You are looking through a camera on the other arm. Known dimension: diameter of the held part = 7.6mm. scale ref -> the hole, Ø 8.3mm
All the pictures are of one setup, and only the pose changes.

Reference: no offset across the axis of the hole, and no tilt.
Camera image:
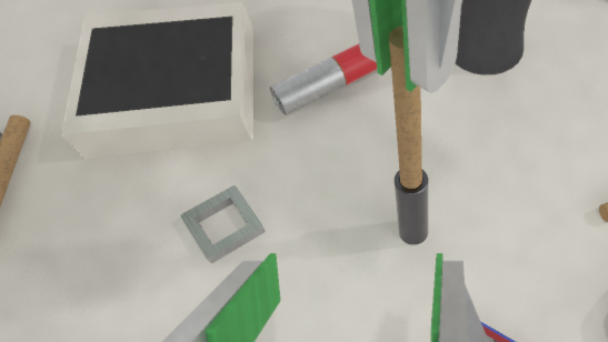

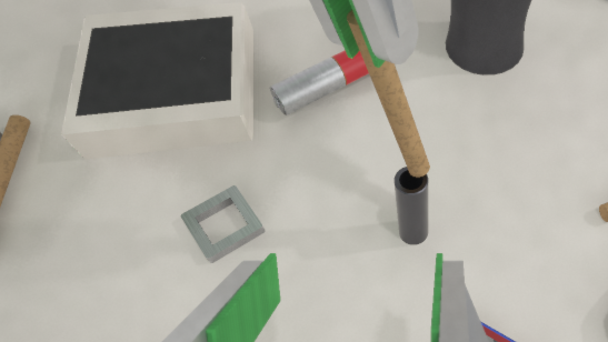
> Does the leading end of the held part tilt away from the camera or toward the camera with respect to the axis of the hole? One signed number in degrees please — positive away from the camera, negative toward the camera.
-4
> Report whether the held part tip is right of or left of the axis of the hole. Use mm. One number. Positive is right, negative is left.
+3.0
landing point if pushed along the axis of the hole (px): [419, 169]

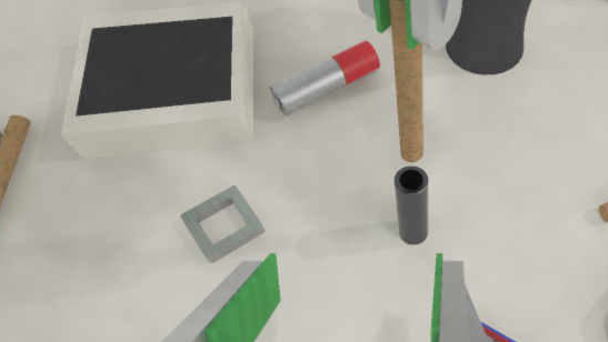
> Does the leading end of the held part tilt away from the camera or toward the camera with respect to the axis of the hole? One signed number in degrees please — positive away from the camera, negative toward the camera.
0
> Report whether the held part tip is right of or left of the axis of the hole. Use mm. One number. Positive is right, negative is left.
+0.7
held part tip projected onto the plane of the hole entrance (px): [412, 171]
